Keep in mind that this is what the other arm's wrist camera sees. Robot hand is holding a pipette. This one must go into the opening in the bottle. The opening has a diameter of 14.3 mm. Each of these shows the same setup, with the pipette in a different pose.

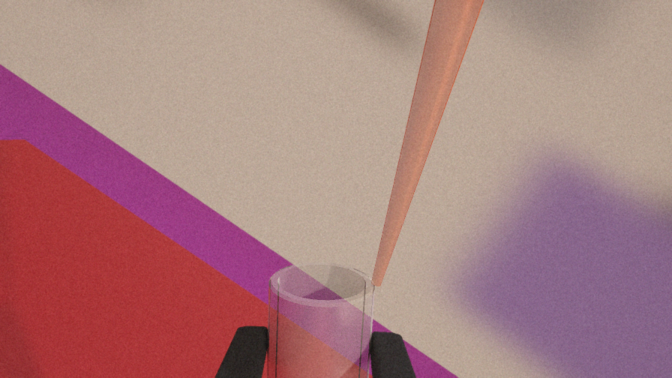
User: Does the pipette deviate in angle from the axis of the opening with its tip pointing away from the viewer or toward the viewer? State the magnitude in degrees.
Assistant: Toward, 5°

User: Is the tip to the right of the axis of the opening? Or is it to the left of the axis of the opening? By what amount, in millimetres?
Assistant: Right, 8.7 mm
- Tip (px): x=375, y=284
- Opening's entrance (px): x=322, y=281
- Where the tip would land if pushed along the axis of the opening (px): x=375, y=286
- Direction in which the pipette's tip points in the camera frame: [-0.26, 0.95, 0.15]

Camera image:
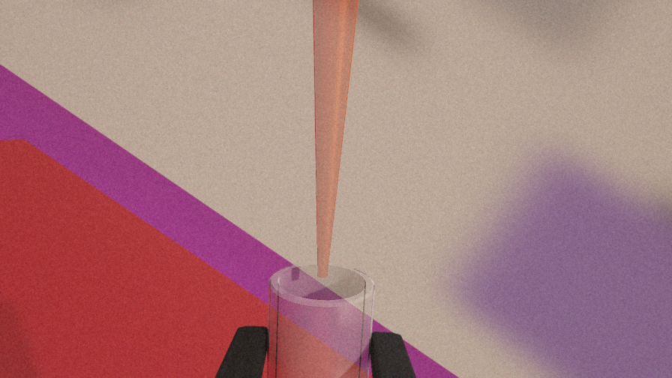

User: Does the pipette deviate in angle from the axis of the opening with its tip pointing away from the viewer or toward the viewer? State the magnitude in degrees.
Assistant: 0°

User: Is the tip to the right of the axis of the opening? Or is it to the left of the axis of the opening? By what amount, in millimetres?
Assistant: 0.0 mm
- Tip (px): x=322, y=276
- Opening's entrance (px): x=322, y=281
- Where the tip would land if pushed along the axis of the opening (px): x=322, y=281
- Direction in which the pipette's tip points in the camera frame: [-0.05, 0.97, 0.22]

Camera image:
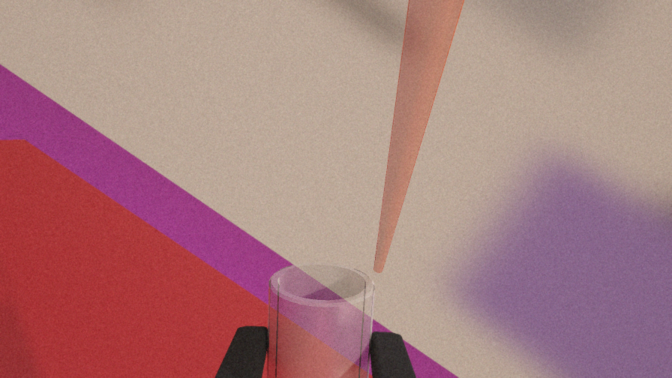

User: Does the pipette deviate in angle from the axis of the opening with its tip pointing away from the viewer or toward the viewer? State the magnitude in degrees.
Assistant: Away, 18°

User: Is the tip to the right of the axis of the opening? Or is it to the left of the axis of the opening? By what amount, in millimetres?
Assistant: Right, 9.2 mm
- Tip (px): x=378, y=269
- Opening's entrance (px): x=322, y=281
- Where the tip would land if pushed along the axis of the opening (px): x=377, y=272
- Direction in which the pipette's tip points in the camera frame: [-0.12, 0.85, 0.52]

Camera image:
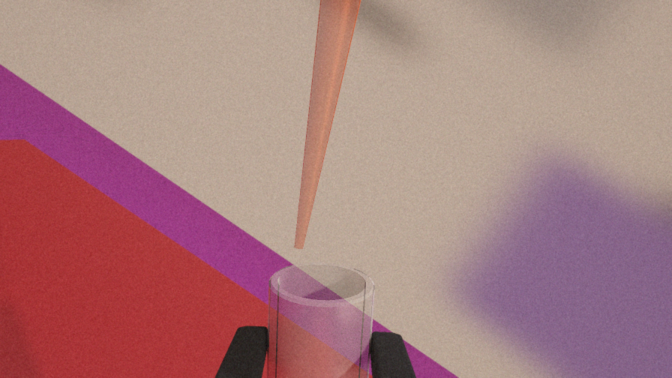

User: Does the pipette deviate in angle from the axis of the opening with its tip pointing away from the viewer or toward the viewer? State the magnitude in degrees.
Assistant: Toward, 4°

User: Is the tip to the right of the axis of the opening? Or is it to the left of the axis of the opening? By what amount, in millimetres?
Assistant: Left, 4.2 mm
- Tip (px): x=298, y=247
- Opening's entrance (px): x=322, y=281
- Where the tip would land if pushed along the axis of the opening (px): x=298, y=258
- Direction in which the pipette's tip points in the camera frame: [-0.17, 0.97, 0.15]

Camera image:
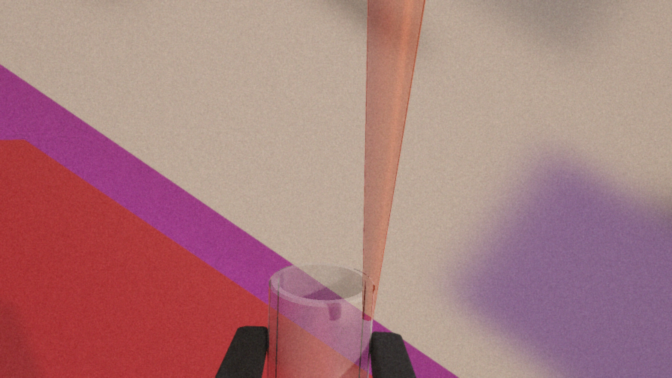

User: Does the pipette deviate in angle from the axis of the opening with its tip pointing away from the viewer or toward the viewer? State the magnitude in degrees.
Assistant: Away, 6°

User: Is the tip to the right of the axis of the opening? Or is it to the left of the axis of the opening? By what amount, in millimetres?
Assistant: Right, 7.1 mm
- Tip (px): x=367, y=317
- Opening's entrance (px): x=322, y=281
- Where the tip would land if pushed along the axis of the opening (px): x=367, y=321
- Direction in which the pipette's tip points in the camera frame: [-0.06, 0.94, 0.33]

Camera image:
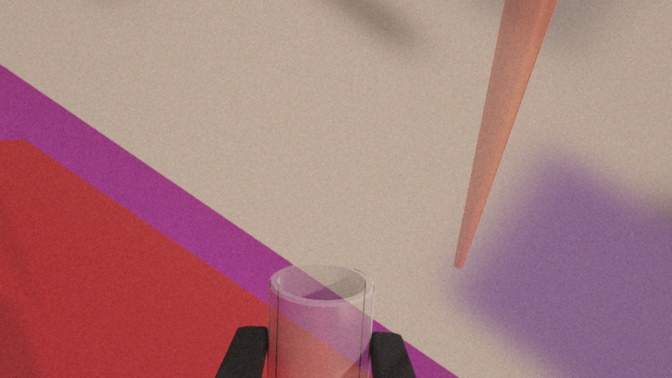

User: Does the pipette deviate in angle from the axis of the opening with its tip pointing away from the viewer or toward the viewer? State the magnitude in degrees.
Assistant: Away, 10°

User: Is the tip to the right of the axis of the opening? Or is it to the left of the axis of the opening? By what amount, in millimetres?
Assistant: Right, 22.1 mm
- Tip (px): x=458, y=266
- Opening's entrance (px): x=322, y=281
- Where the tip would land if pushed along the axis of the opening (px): x=456, y=277
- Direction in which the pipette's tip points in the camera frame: [-0.14, 0.91, 0.39]

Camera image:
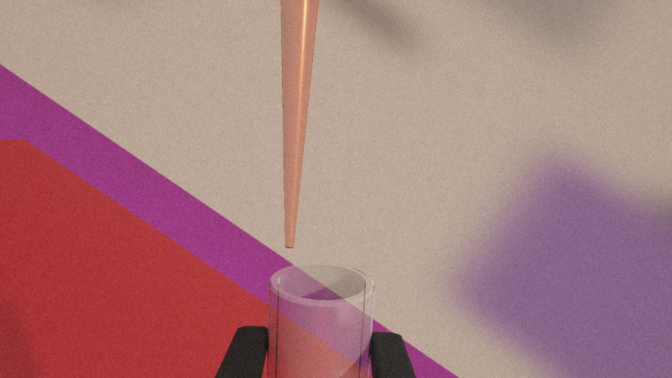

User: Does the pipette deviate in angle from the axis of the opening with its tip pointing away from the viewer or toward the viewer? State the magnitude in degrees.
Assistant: Toward, 12°

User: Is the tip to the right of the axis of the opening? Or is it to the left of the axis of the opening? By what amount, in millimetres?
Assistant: Left, 5.8 mm
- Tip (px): x=289, y=247
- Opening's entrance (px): x=322, y=281
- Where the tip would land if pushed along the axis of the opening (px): x=289, y=255
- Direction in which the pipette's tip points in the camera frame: [-0.04, 1.00, 0.02]

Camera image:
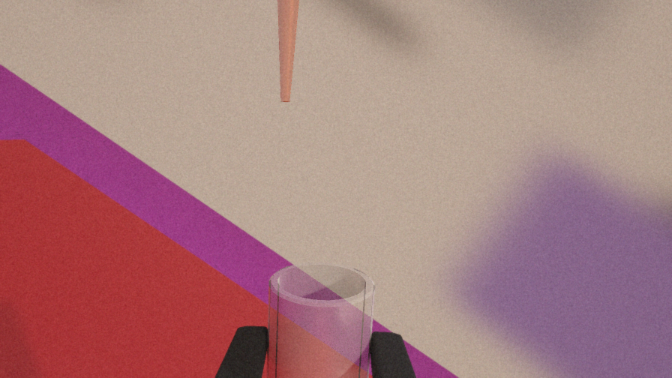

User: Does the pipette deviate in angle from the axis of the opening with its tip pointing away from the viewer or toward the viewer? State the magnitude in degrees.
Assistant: 0°

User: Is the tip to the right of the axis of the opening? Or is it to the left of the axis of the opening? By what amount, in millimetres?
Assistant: Left, 7.3 mm
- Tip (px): x=285, y=101
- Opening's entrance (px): x=322, y=281
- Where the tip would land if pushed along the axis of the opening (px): x=280, y=252
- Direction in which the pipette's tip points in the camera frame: [-0.05, 0.97, 0.22]
